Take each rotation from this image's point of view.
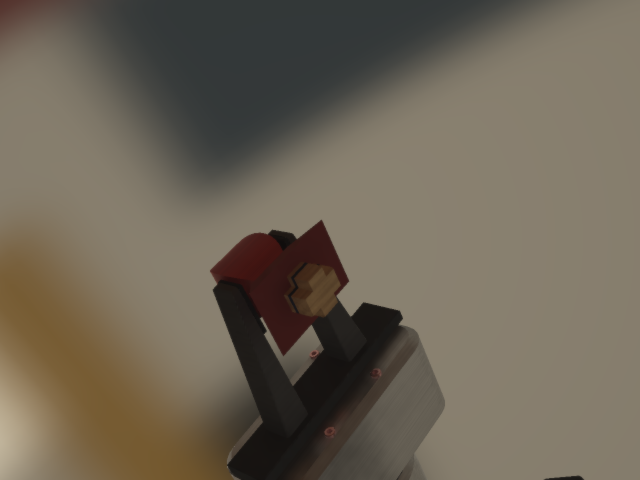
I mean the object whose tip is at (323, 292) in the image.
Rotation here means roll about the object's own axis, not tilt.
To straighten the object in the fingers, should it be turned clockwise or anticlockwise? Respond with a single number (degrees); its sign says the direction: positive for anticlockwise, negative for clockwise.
0
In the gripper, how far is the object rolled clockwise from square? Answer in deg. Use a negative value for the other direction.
0
